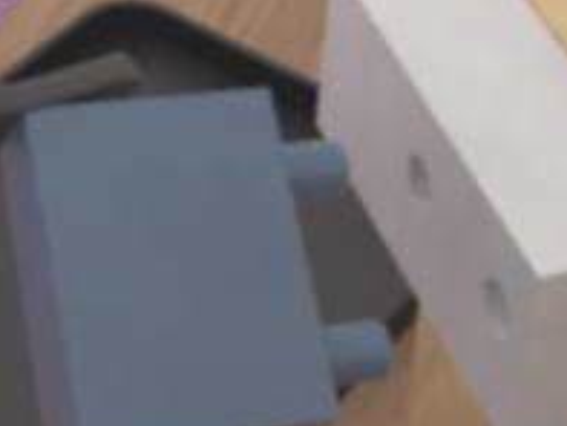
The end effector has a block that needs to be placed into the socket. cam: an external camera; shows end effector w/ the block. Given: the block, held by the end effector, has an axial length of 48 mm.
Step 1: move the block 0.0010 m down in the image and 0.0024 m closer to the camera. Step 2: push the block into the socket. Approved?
No. That move goes the wrong way. Swing the block's back end 5 degrees down in the image and 4 degrees farther from the camera, pivoting on its leading end. Roll it 30 degrees counterclockwise, as seen from its back end. Move the block 0.0010 m down in the image and 0.0024 m farther from the camera. Then push it straight in.
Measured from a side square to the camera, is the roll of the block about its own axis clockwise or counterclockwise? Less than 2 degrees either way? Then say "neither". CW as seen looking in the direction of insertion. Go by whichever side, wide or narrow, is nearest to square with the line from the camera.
Counterclockwise
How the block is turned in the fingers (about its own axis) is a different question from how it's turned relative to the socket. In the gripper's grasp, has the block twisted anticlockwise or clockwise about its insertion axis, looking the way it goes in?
Anticlockwise
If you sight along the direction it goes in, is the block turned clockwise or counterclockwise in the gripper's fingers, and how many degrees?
Counterclockwise, 4 degrees
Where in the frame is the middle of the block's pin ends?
(360, 256)
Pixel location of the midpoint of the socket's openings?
(456, 242)
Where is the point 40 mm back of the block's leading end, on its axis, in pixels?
(94, 288)
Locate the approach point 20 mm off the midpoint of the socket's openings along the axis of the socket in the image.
(330, 271)
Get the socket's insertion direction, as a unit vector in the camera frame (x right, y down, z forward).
[0.93, -0.15, 0.32]
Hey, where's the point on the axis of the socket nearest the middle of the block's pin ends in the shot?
(357, 265)
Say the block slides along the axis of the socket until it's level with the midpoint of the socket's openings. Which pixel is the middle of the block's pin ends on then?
(461, 234)
